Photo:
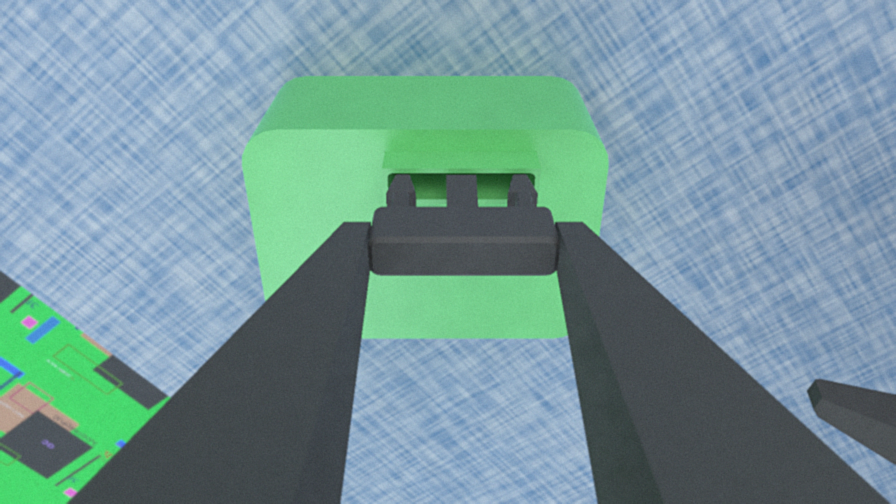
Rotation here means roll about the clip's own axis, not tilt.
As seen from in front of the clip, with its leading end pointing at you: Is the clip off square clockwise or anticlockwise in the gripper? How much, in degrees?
0 degrees
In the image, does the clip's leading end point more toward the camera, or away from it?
away
